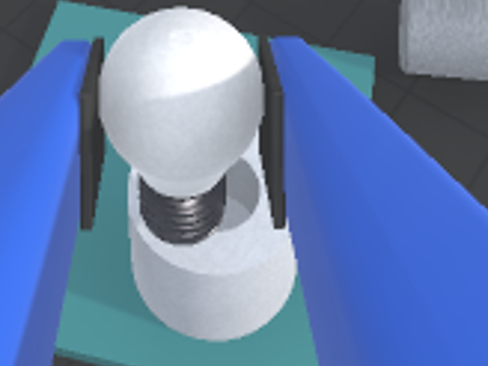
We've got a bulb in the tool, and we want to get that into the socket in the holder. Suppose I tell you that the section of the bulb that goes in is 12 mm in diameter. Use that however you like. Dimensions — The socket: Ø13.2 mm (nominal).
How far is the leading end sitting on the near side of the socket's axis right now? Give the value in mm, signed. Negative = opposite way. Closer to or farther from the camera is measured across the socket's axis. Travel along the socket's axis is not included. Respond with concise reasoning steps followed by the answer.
Leading end at (182, 207), socket at (215, 188)
Gap along the axis ≈ 5.5 mm
Pushed straight in, it lands at (183, 229)
Its miss has a component of 40.6 px to the near side
Scale that way ≈ 6.52 px/mm
Offset = 40.6 / 6.52 = 6.2 mm
Answer: 6.2
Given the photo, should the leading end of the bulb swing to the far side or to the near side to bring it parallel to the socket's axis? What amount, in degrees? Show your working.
Leading end at (182, 207)
30 mm back along its center line: (180, 68)
If it were straight, that would be at (180, 68)
The difference has a component of 0.1 px to the far side
At about 6.8 px/mm, that's 0.1 / 6.8 = 0.0 mm
Its tail end leans asin(0.0 / 30) = 0° that way
Answer: 0 degrees
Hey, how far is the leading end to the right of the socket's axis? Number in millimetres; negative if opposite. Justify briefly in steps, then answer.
Leading end at (182, 207), socket at (215, 188)
Gap along the axis ≈ 5.5 mm
Pushed straight in, it lands at (183, 229)
Its miss has a component of 31.9 px left
Scale that way ≈ 6.99 px/mm
Offset = 31.9 / 6.99 = 4.6 mm
Answer: -4.6
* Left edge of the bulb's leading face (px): (141, 206)
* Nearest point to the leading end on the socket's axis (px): (215, 166)
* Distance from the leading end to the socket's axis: 7.7 mm
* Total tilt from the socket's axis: 0 degrees
